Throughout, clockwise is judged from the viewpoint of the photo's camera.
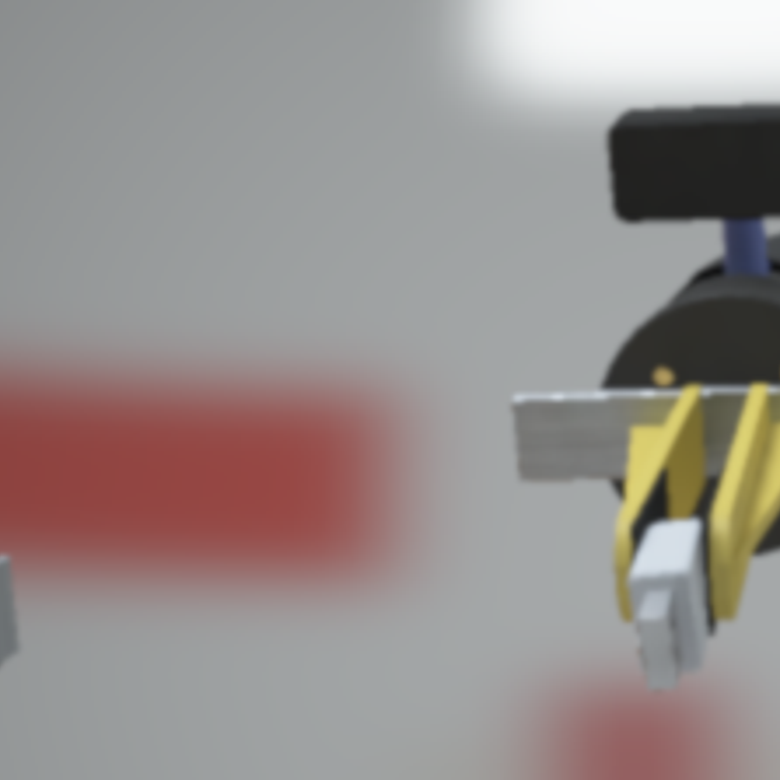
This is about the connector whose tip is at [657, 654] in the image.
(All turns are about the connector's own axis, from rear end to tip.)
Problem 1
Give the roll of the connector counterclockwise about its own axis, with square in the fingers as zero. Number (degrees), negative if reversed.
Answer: 4.2
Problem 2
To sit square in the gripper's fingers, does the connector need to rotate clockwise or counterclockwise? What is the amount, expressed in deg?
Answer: clockwise, 4.2 degrees
